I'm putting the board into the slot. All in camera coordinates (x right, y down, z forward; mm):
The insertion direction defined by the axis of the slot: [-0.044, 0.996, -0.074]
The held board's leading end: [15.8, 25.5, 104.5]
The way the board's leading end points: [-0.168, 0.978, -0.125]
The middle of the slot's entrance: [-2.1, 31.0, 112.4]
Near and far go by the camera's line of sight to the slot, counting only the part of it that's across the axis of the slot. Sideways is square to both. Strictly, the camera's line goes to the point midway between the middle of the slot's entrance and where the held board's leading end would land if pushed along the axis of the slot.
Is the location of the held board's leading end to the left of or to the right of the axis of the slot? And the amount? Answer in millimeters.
Right, 18.2 mm

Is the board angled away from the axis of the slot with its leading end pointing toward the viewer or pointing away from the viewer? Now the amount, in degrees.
Toward, 4°

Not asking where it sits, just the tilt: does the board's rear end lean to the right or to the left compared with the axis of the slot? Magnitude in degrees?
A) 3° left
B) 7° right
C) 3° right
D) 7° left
B

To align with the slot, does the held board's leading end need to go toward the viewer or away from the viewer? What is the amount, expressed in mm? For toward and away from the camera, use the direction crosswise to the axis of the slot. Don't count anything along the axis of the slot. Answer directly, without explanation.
Away, 7.0 mm
